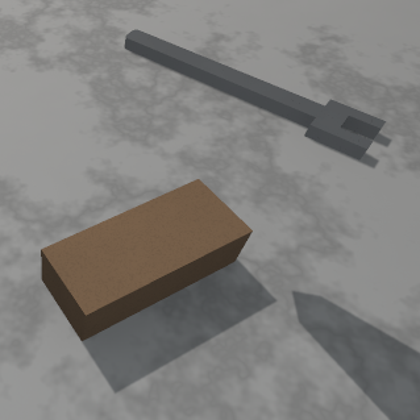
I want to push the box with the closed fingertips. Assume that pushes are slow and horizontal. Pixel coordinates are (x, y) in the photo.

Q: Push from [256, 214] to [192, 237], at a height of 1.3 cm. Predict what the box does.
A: It slides along with almost no turn.

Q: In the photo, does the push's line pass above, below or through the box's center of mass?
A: Through it

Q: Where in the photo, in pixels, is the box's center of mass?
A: [143, 255]

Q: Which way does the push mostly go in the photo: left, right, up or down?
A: left
